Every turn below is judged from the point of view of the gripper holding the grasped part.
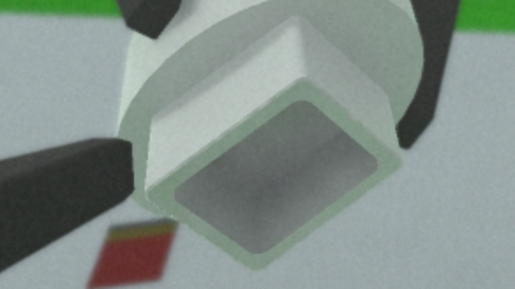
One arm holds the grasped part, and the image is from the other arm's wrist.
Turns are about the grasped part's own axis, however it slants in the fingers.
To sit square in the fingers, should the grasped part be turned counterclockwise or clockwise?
Clockwise
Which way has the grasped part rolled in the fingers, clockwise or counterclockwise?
Counterclockwise
